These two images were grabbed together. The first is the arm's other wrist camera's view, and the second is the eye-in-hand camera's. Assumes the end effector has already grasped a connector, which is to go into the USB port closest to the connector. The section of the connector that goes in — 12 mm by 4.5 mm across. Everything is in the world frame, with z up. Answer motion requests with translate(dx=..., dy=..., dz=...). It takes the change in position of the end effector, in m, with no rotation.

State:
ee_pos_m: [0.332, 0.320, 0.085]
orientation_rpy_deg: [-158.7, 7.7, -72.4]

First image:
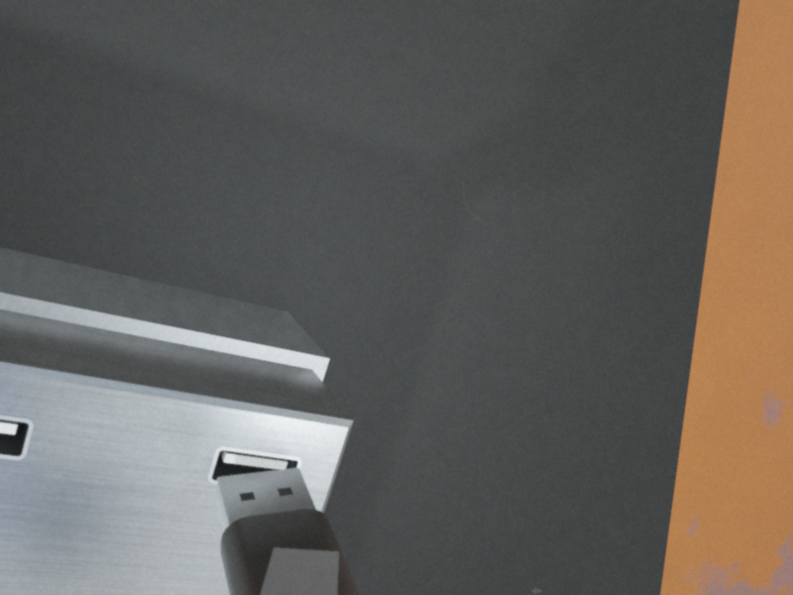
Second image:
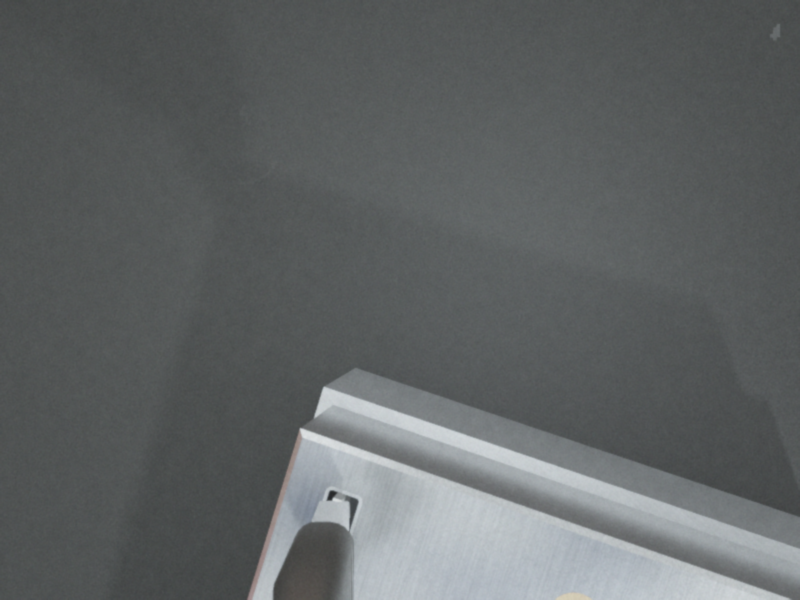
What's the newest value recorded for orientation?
[-158.7, 7.7, -72.4]
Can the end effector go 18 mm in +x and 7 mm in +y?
translate(dx=0.018, dy=0.007, dz=0.000)
